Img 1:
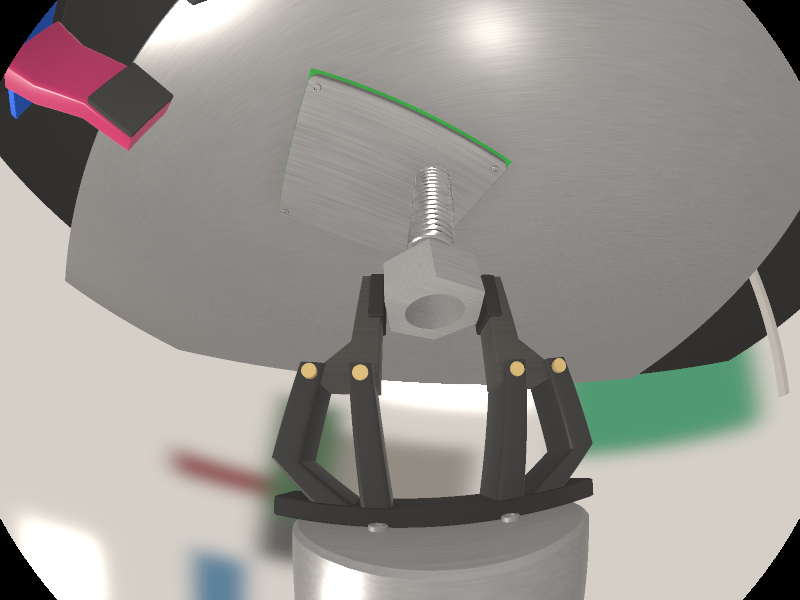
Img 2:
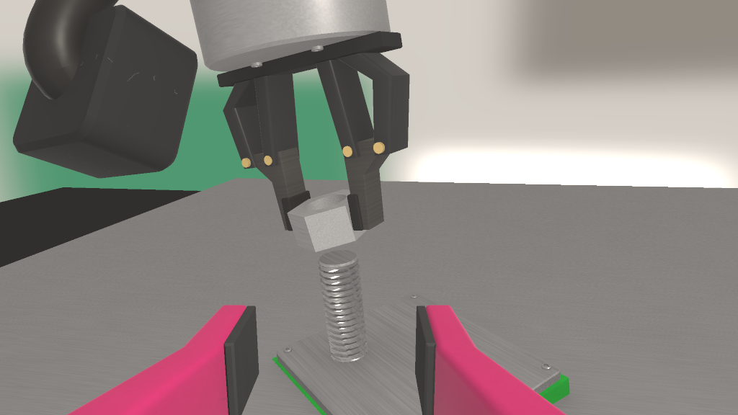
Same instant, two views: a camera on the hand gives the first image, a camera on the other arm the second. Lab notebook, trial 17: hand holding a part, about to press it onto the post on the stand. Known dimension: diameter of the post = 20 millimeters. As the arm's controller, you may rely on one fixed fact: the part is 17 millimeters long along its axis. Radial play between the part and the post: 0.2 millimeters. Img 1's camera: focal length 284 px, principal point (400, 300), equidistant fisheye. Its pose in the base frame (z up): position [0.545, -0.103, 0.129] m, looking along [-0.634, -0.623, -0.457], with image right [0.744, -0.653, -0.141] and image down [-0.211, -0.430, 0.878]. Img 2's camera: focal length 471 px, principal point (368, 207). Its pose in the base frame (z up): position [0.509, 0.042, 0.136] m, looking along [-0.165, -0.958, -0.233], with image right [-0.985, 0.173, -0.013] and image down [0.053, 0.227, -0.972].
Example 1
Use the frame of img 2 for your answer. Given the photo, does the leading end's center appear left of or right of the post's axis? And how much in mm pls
0.0 mm

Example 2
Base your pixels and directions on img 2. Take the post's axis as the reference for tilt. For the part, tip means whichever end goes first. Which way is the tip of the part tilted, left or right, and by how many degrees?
Right, 10 degrees

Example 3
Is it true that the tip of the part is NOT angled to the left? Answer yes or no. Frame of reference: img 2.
yes

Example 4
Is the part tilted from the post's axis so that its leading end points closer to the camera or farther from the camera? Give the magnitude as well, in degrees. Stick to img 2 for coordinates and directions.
1 deg closer
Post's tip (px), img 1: (430, 253)
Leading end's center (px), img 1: (429, 275)
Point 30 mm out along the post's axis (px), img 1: (426, 320)
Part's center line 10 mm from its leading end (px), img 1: (432, 296)
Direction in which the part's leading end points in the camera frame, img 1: [-0.05, -0.79, 0.61]
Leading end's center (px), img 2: (335, 235)
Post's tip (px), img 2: (338, 257)
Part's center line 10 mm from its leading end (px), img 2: (329, 216)
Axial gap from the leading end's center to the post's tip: 11.1 mm
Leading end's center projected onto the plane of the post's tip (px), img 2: (338, 257)
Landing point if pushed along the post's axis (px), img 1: (430, 253)

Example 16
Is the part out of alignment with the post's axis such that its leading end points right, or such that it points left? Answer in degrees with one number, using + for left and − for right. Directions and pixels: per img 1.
9
